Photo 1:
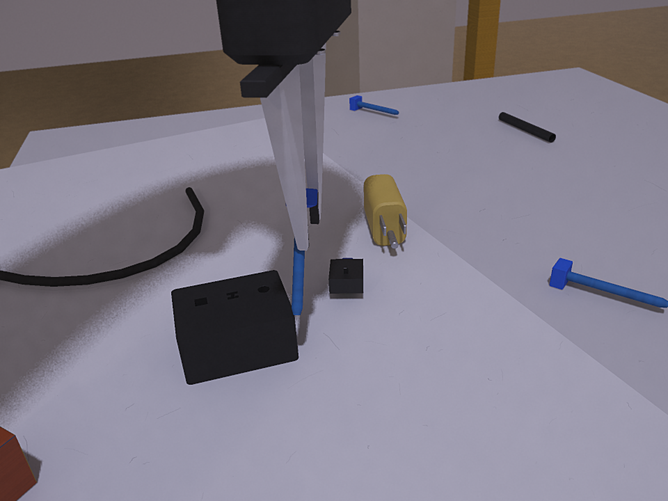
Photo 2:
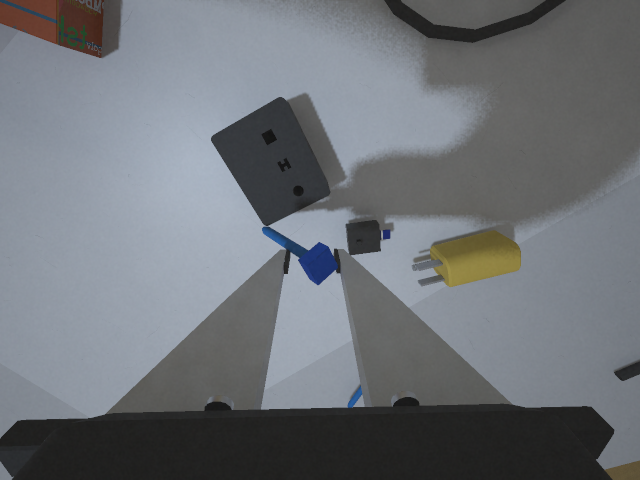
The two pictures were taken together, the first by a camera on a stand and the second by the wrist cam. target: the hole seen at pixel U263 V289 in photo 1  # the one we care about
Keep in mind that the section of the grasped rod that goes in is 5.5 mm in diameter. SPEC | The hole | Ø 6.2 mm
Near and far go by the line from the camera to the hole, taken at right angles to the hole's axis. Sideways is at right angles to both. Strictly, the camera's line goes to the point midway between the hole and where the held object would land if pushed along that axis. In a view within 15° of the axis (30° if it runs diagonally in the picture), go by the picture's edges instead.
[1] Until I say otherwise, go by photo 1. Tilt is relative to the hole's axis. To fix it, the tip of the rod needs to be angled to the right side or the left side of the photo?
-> It needs to be angled to the right side.
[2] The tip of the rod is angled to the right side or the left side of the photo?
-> It is angled to the left side.
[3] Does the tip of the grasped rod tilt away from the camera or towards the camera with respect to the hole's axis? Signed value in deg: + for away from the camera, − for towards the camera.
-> -32
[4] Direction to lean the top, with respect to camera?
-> Toward the camera.
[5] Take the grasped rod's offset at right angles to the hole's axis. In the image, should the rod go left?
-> Yes
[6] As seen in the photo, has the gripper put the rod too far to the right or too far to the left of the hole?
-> It has put it too far to the right.
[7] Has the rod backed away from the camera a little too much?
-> No
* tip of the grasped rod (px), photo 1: [296, 314]
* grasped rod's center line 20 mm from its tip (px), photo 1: [298, 273]
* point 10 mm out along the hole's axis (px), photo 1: [261, 273]
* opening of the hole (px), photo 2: [298, 190]
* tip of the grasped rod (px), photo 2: [264, 229]
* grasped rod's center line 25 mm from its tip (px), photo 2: [284, 241]
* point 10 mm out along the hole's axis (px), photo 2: [297, 195]
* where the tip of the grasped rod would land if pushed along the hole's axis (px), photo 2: [264, 228]
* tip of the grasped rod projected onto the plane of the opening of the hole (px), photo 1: [297, 316]
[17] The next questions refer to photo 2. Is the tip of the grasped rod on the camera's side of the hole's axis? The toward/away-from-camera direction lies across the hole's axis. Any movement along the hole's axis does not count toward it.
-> no
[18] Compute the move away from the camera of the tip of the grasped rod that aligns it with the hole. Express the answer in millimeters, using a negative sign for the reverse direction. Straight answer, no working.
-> -29.0
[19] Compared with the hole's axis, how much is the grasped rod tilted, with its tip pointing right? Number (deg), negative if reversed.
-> -30
